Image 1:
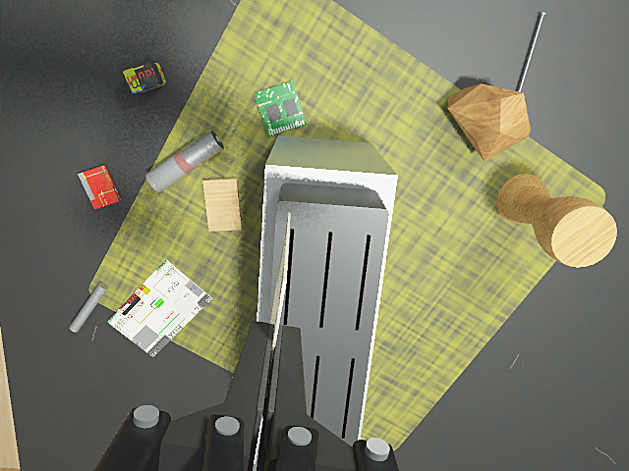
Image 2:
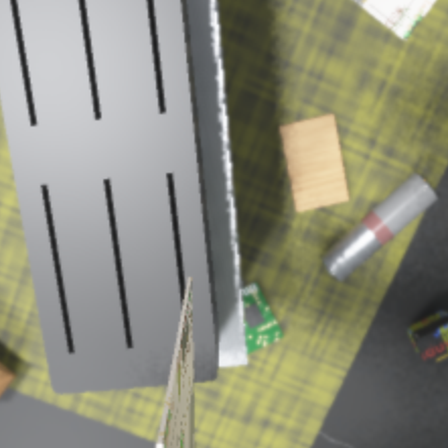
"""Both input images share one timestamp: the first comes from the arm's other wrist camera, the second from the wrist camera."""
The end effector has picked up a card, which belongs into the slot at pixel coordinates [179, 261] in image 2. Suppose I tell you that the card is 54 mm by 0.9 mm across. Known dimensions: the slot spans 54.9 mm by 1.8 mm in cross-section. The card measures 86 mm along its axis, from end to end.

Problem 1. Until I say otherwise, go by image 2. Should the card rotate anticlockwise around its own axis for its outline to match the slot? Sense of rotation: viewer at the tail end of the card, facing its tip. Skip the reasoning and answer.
Yes
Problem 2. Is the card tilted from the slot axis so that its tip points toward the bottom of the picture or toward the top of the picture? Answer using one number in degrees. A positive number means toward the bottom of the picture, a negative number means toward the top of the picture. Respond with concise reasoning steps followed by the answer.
Tip at (192, 371)
30 mm back along its center line: (185, 424)
If it were straight, that would be at (186, 415)
The difference has a component of 9.3 px toward the bottom of the picture
At about 3.88 px/mm, that's 9.3 / 3.88 = 2.4 mm
Its tail end leans asin(2.4 / 30) = 5° that way, so its tip points toward the top of the picture
Answer: -5
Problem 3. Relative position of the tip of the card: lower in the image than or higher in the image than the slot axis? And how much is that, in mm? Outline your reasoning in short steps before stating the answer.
Tip at (192, 371), slot at (179, 261)
Gap along the axis ≈ 44.6 mm
Pushed straight in, it lands at (198, 324)
Its miss has a component of 63.0 px toward the bottom of the picture
Scale that way ≈ 3.02 px/mm
Offset = 63.0 / 3.02 = 20.9 mm
Answer: 20.9 mm lower
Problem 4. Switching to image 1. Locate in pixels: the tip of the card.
(279, 273)
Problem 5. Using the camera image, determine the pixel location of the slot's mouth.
(288, 278)
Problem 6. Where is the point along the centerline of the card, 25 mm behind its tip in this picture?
(277, 294)
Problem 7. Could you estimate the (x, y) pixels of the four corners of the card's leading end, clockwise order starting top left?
(287, 215), (290, 216), (271, 328), (269, 328)
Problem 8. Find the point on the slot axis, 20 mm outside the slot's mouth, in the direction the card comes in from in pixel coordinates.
(287, 295)
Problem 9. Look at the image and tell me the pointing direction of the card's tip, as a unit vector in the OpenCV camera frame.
[-0.02, -0.25, 0.97]
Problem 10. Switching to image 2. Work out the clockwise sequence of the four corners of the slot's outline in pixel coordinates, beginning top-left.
(167, 175), (172, 175), (191, 341), (185, 341)
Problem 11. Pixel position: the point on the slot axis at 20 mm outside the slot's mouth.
(175, 275)
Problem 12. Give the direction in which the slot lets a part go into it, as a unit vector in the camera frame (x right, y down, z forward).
[0.00, -0.33, 0.95]
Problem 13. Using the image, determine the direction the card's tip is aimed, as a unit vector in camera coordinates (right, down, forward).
[0.01, -0.40, 0.92]
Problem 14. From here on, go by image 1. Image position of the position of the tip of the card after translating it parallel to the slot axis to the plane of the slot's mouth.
(284, 239)
